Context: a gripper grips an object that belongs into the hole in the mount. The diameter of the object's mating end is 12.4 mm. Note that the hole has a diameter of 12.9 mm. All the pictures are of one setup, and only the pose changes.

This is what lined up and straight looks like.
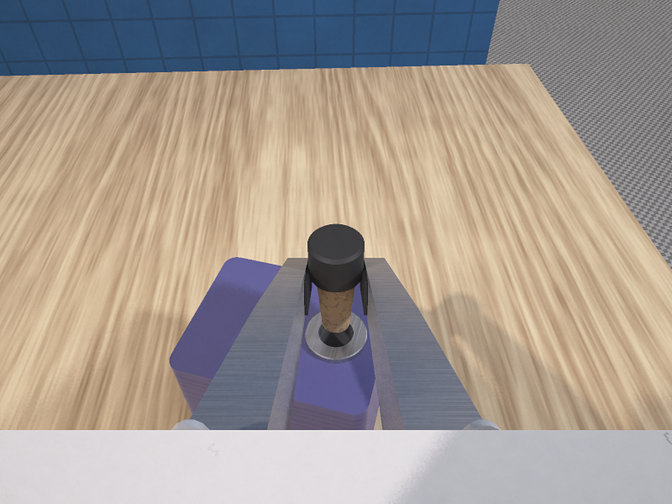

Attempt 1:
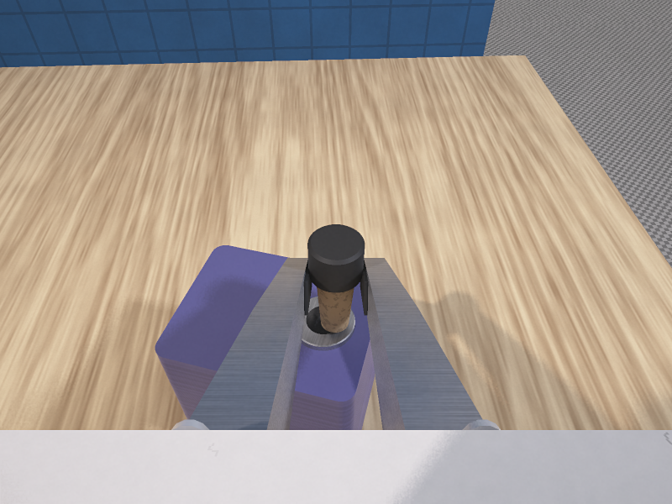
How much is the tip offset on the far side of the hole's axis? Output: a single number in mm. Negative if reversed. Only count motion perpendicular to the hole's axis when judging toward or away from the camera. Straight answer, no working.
-2.2
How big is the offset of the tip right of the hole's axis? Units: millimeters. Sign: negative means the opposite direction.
4.0
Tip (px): x=334, y=320
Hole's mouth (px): x=323, y=319

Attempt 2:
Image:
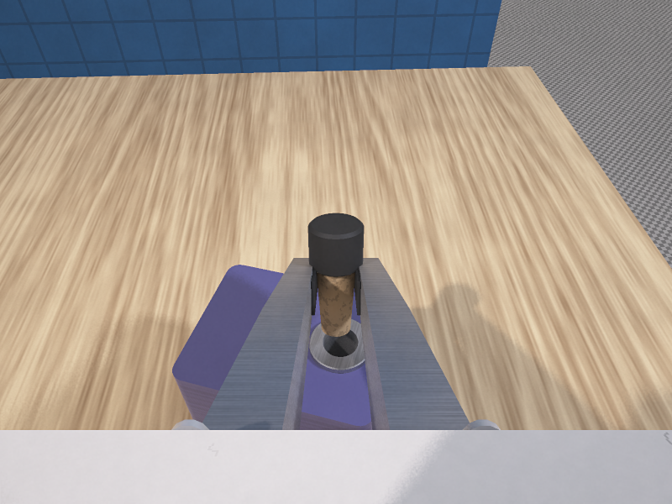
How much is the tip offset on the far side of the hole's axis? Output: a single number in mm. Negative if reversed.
-1.5
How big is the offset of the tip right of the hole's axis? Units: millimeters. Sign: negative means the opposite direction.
-1.6
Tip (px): x=335, y=327
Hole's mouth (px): x=340, y=341

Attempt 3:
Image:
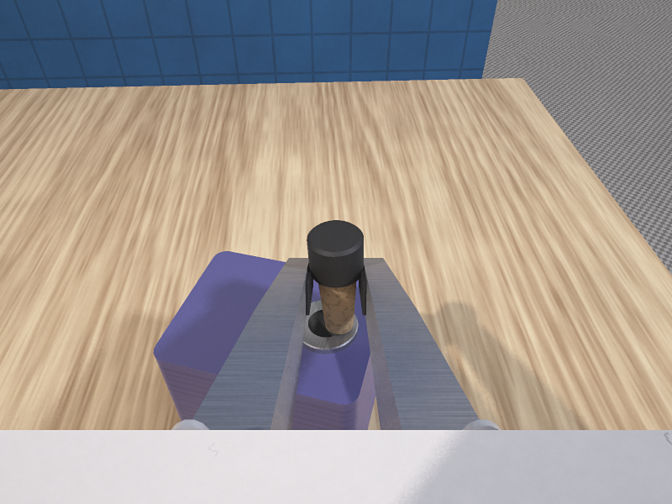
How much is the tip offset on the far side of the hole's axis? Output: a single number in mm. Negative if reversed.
-1.0
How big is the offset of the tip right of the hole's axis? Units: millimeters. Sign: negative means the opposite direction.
4.7
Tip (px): x=339, y=323
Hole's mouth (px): x=326, y=322

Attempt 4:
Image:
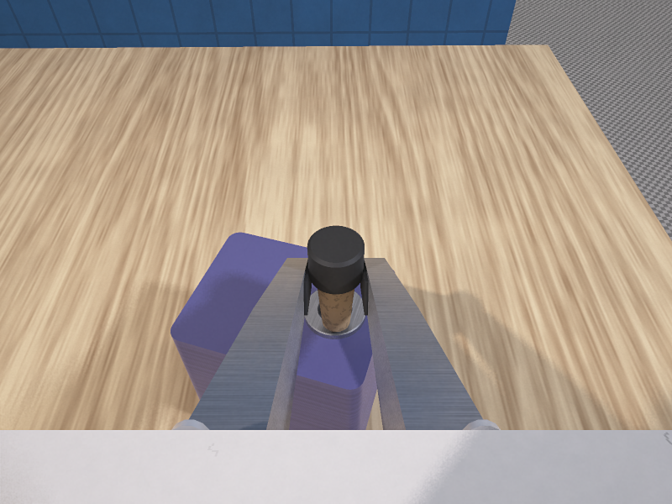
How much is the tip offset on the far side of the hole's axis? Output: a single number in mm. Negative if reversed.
-6.5
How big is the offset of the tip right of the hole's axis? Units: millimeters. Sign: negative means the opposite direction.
0.4
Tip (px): x=336, y=320
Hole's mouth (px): x=334, y=308

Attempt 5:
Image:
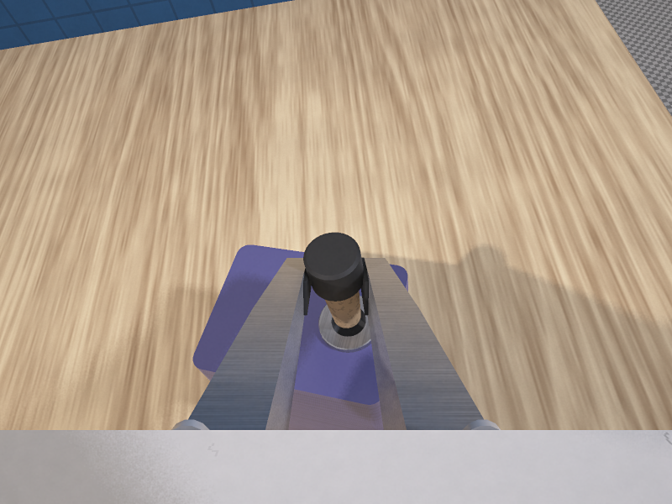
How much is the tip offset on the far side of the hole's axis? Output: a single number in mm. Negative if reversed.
-0.2
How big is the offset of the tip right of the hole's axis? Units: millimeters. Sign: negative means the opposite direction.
-0.1
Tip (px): x=347, y=315
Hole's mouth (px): x=348, y=320

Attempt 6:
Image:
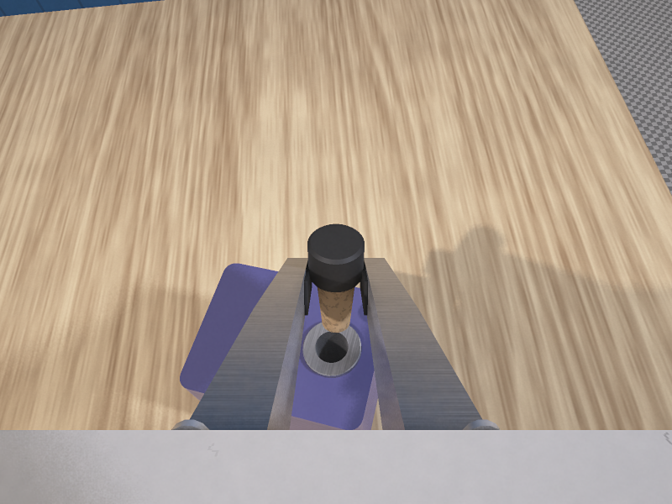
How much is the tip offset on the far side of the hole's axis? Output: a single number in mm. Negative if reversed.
1.8
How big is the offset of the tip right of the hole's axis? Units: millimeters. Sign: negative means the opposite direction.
3.4
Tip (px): x=336, y=321
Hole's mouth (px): x=331, y=346

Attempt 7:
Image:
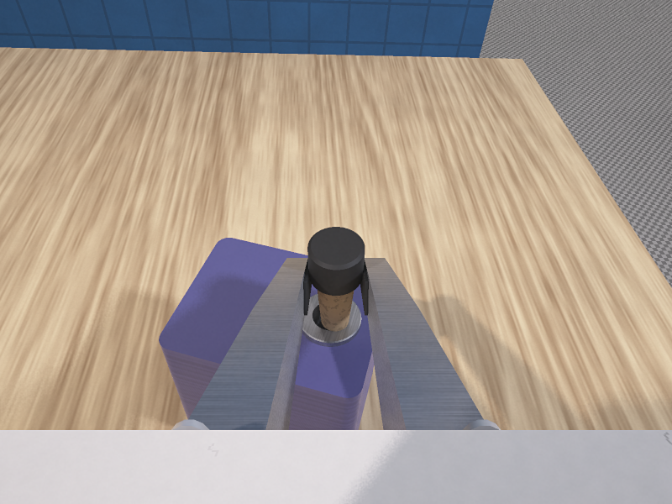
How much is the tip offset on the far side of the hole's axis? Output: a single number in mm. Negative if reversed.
-1.8
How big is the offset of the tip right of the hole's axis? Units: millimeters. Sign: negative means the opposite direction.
1.9
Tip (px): x=335, y=319
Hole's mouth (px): x=330, y=315
